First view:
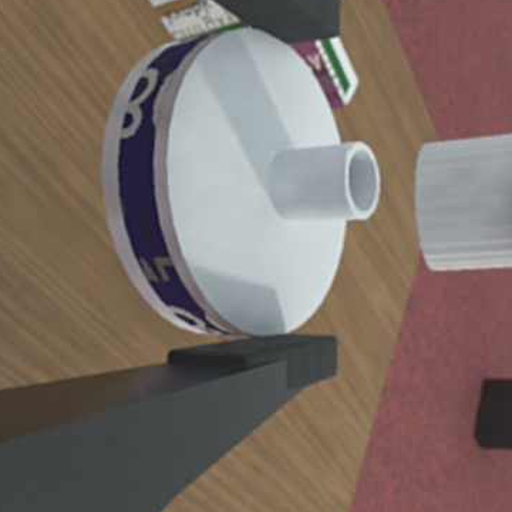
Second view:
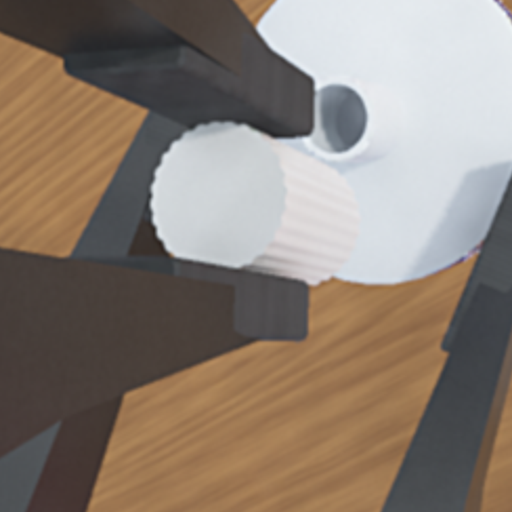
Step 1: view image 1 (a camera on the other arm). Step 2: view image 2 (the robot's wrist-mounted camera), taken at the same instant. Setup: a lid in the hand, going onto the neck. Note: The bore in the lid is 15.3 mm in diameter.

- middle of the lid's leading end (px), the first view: (430, 207)
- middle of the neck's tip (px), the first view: (363, 180)
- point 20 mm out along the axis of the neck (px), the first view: (463, 173)
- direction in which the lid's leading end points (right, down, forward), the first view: [-0.95, 0.04, 0.32]
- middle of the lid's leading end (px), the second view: (300, 223)
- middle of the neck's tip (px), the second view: (335, 118)
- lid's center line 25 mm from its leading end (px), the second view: (230, 201)
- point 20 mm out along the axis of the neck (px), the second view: (289, 113)
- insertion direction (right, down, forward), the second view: [0.36, -0.18, 0.91]
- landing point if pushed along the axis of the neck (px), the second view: (344, 217)
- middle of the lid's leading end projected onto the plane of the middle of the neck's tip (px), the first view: (321, 212)
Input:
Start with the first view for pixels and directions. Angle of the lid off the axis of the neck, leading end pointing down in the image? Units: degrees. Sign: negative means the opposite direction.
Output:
1.7
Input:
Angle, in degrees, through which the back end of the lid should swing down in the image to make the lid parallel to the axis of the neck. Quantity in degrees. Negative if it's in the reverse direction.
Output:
1.7
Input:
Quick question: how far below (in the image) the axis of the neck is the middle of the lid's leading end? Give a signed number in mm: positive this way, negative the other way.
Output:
5.3
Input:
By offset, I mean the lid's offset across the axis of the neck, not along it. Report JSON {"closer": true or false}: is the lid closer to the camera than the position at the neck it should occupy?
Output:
{"closer": true}
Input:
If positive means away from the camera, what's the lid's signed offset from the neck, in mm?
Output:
-16.0 mm
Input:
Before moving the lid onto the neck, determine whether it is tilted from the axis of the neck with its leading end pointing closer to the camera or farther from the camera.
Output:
closer
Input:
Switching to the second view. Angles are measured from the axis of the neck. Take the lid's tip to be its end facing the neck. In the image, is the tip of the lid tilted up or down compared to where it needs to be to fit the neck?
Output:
down
